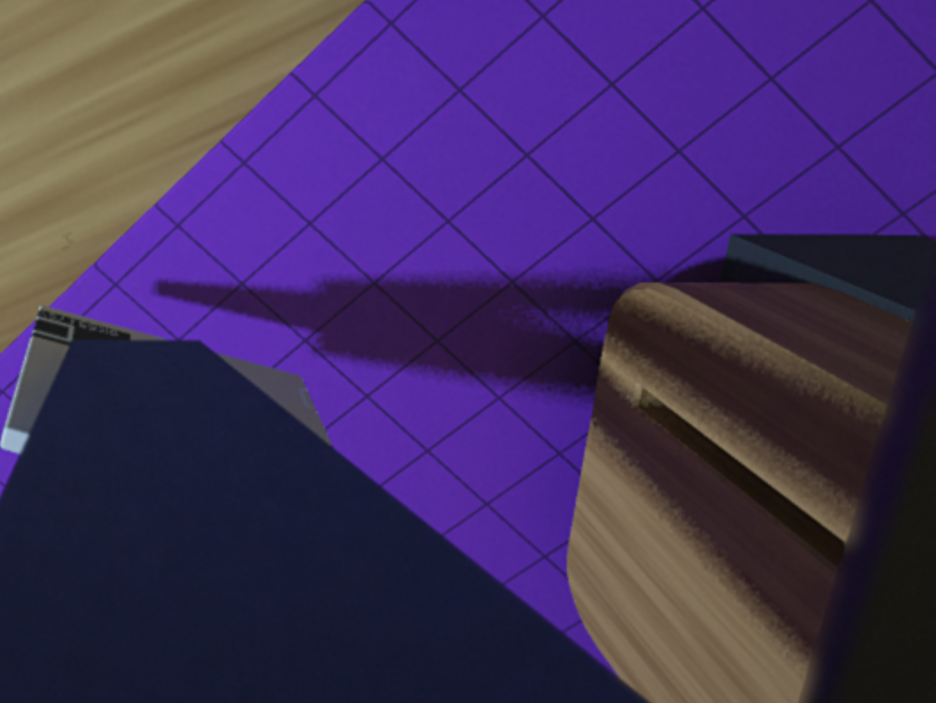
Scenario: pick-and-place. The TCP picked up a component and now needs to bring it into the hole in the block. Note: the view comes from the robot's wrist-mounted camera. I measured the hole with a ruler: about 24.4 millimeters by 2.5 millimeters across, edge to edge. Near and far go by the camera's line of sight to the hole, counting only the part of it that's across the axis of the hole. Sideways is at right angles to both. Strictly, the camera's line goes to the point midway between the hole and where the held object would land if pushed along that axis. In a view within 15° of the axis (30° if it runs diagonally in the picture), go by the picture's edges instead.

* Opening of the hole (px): [736, 475]
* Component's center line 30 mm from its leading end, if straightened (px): [33, 439]
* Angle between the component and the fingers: 98°
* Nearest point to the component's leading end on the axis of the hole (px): [329, 459]

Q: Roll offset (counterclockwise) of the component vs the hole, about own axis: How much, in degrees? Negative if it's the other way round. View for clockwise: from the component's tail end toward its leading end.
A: +2

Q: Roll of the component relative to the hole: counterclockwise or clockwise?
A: Counterclockwise
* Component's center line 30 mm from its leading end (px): [41, 369]
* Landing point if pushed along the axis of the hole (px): [735, 465]
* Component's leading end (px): [329, 450]

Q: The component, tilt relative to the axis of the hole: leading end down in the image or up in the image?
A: Down

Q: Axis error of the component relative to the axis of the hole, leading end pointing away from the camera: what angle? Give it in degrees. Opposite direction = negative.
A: +7

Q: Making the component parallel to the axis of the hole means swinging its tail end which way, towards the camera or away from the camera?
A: Away
